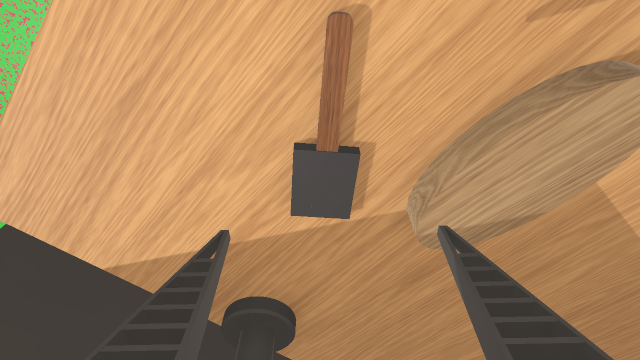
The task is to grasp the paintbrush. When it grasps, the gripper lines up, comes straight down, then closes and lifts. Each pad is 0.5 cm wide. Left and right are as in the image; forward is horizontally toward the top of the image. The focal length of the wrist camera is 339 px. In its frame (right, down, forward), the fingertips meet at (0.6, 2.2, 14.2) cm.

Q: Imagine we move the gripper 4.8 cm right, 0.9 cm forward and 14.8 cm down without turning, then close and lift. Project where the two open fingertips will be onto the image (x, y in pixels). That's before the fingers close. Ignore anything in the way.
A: (332, 94) and (445, 91)

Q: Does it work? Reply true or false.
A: false

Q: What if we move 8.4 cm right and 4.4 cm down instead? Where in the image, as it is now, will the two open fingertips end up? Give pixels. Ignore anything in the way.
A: (406, 177) and (571, 173)

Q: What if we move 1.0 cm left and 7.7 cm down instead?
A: (240, 148) and (382, 145)

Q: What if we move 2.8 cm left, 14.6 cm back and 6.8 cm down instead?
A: (238, 312) and (344, 310)

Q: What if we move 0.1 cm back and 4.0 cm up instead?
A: (203, 321) and (474, 316)
